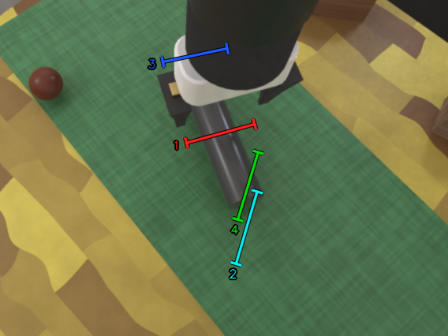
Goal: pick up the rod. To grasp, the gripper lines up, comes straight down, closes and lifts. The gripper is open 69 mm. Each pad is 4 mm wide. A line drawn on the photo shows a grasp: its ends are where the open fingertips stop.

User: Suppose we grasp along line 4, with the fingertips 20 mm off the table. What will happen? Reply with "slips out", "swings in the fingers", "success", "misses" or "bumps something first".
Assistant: slips out
